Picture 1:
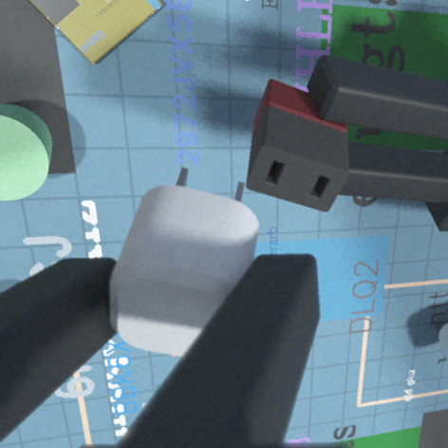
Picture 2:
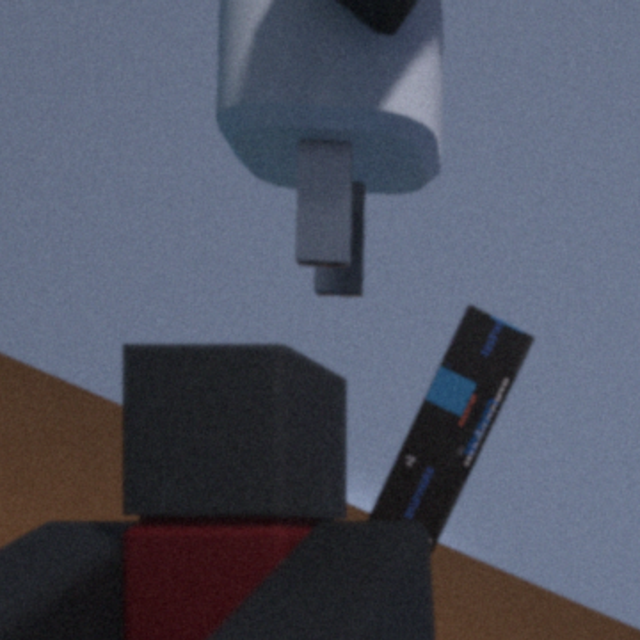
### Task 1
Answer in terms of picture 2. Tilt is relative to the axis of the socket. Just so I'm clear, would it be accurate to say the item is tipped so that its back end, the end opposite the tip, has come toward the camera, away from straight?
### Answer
No
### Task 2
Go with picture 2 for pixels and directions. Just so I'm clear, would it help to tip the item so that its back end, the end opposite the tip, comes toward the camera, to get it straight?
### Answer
Yes
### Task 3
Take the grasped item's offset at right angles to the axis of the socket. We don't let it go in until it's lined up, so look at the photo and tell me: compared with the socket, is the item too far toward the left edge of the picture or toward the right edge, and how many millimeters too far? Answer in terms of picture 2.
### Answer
Toward the right edge, 9.6 mm
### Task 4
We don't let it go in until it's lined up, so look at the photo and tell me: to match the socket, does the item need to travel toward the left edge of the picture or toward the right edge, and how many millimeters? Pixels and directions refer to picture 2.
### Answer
Toward the left edge, 9.6 mm
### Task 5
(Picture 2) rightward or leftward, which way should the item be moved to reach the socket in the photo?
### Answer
leftward
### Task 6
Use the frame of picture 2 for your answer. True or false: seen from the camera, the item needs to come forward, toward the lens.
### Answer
True
